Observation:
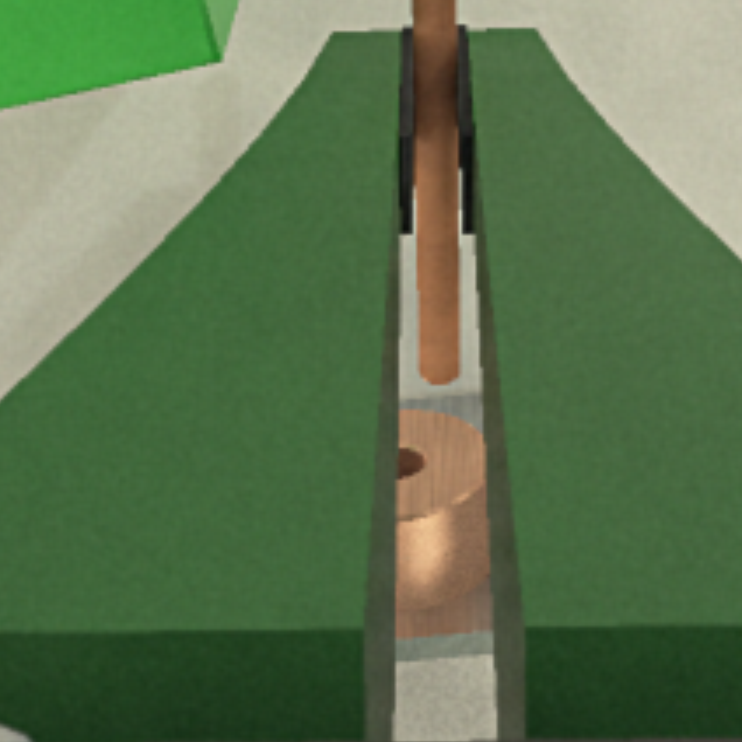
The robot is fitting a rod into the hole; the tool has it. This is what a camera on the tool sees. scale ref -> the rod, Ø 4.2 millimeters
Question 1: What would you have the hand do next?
Swing the rod's back end 5° to the left, pivoting on its tip. Move the rod 5.4 mm to the left and 8.0 mm away from the viewer. Then slide it straight in.
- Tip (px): [440, 378]
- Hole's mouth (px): [396, 461]
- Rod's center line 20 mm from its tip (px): [437, 192]
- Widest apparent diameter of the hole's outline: 56 px
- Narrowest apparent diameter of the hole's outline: 32 px
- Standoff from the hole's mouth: 13.7 mm
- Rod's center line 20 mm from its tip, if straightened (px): [418, 193]
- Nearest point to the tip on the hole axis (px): [382, 343]
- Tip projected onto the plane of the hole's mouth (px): [453, 499]
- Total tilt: 5°
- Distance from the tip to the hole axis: 9.7 mm
